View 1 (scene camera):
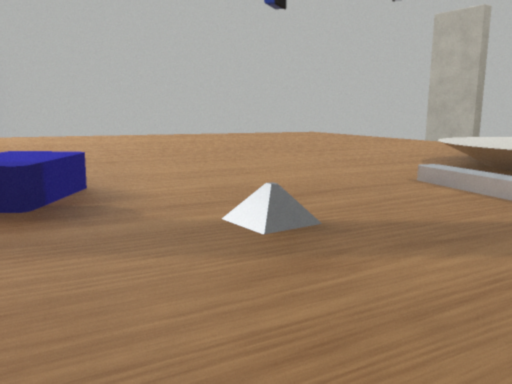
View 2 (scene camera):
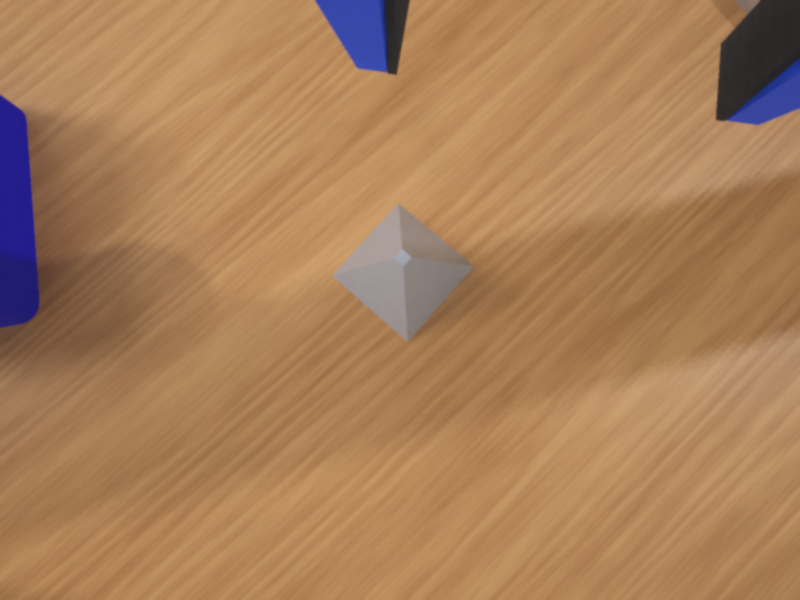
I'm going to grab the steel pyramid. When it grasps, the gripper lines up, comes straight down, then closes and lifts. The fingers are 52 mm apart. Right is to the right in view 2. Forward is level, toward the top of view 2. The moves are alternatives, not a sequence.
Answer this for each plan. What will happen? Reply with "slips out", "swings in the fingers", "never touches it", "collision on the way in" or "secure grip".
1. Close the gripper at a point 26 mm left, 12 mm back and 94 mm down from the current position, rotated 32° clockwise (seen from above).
slips out
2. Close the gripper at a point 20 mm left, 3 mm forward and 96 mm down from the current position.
slips out
